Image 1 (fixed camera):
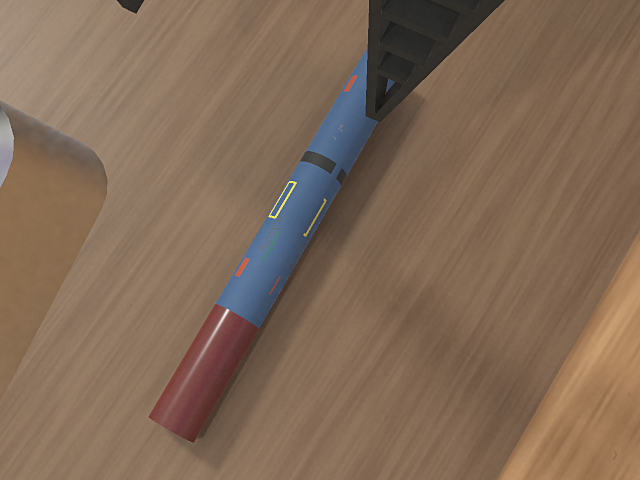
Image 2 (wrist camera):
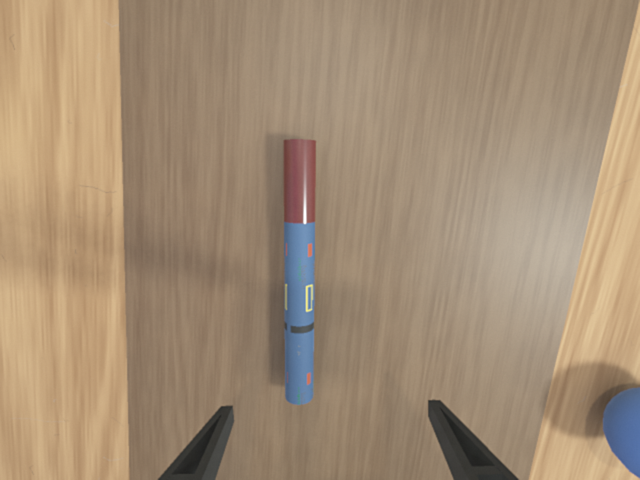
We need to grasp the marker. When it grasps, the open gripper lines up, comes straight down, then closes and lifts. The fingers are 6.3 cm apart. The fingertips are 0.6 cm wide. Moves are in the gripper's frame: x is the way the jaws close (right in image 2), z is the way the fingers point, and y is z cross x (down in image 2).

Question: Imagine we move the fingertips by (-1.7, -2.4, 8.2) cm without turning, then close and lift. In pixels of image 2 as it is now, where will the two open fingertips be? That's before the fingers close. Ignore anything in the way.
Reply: (235, 272) and (351, 268)

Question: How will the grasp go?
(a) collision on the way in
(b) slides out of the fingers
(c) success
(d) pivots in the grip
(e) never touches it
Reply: c

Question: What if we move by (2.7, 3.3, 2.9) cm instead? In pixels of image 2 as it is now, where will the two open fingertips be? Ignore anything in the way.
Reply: (321, 435) and (470, 430)

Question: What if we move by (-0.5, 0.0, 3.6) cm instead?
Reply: (243, 356) and (391, 352)

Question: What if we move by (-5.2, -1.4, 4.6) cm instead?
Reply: (141, 318) and (282, 314)

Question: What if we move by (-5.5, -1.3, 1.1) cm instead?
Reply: (82, 363) and (260, 357)

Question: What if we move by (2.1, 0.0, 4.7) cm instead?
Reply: (305, 341) and (443, 337)

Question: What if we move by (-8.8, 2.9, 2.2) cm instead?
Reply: (38, 445) and (192, 441)

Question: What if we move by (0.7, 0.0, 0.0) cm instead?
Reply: (256, 412) and (451, 407)

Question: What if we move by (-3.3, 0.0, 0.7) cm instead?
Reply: (143, 401) and (324, 396)
